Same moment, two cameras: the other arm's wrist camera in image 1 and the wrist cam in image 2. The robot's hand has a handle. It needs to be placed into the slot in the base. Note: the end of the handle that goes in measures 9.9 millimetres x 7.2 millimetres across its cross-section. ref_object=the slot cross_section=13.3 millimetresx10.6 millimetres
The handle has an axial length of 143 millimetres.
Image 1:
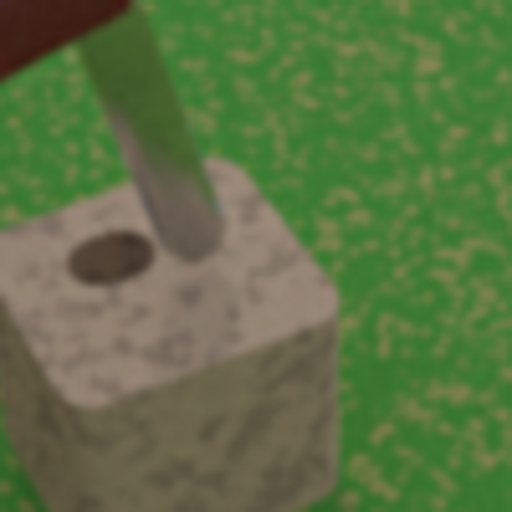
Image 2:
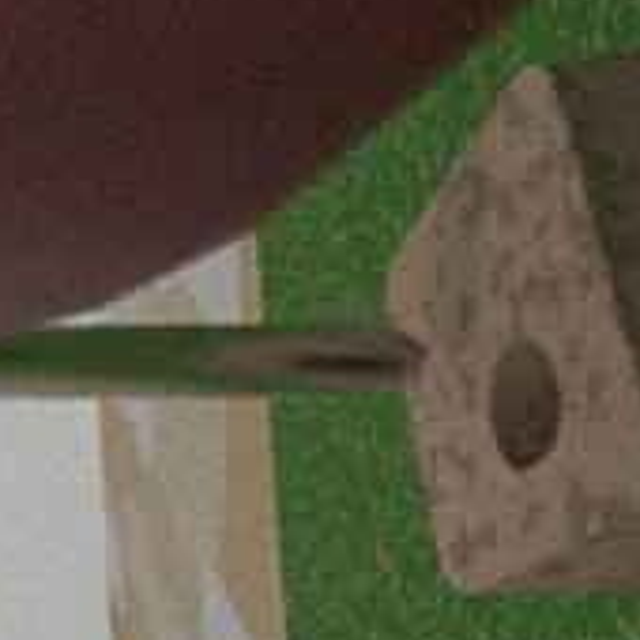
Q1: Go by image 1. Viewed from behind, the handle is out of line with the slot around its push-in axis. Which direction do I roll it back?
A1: Counterclockwise
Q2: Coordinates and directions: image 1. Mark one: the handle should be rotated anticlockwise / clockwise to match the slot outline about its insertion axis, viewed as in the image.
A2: anticlockwise
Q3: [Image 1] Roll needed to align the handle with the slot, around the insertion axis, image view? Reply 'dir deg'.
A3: ccw 17
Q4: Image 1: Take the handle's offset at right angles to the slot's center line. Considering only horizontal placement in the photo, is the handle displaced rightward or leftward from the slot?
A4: It's displaced rightward.
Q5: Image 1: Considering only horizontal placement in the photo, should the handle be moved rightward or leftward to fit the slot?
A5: It should be moved leftward.
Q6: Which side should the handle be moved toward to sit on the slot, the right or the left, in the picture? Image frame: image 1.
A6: left
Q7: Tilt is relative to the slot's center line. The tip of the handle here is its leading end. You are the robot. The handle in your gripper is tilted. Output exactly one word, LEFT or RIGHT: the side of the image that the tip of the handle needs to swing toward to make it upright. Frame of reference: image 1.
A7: LEFT
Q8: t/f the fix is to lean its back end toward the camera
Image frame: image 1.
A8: false
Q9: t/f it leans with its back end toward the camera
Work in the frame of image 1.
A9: true
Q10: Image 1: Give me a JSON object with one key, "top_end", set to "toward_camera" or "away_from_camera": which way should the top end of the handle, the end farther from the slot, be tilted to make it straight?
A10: {"top_end": "away_from_camera"}
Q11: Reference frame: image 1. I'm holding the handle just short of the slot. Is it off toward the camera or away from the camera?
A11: It's off toward the camera.
